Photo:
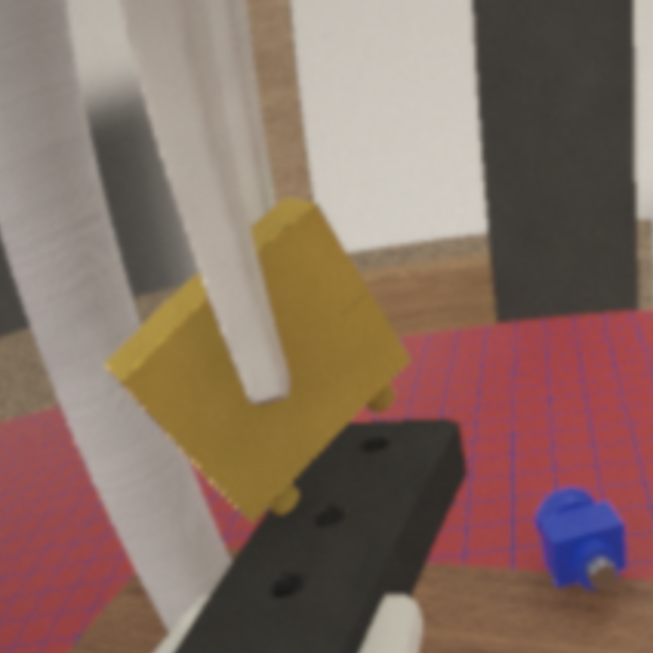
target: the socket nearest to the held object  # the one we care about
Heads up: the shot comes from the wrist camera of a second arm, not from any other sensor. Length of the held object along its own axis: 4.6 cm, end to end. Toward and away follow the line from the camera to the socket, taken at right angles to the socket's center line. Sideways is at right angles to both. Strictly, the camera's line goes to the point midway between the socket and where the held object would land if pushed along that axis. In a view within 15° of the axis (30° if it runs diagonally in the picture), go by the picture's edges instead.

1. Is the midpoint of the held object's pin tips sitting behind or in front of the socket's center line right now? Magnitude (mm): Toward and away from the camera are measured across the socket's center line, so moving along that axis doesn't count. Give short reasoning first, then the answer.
Leading end at (335, 452), socket at (353, 477)
Gap along the axis ≈ 7.9 mm
Pushed straight in, it lands at (344, 485)
Its miss has a component of 5.9 px toward the viewer
Scale that way ≈ 2.3 px/mm
Offset = 5.9 / 2.3 = 2.6 mm
Answer: in front, 2.6 mm
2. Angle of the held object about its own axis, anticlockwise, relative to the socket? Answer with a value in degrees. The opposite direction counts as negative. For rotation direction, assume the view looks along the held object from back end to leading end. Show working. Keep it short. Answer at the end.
Across its leading end, its midline runs from (277, 514) to (394, 393)
Matched to the socket, that would run from (314, 520) to (356, 392)
So it's rolled about 38° clockwise
Answer: -38
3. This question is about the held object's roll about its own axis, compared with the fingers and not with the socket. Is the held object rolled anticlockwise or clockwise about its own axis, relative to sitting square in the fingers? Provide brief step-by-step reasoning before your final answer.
Across its leading end, its midline runs from (277, 514) to (394, 393)
Square in the fingers, that would run from (267, 492) to (408, 412)
So it's rolled about 29° anticlockwise
Answer: anticlockwise
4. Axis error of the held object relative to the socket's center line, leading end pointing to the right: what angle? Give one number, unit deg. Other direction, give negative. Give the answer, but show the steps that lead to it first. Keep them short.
Leading end at (335, 452)
10 mm back along its center line: (310, 419)
If it were straight, that would be at (324, 407)
The difference has a component of 16.8 px to the left
At about 5.11 px/mm, that's 16.8 / 5.11 = 3.3 mm
Its back end leans asin(3.3 / 10) = 19° that way, so its leading end points to the right
Answer: 19
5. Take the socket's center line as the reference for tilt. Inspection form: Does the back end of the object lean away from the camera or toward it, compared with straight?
The back end leans 11° toward the camera.
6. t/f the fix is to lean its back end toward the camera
false
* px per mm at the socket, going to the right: 4.8
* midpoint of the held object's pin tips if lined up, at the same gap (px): (345, 443)
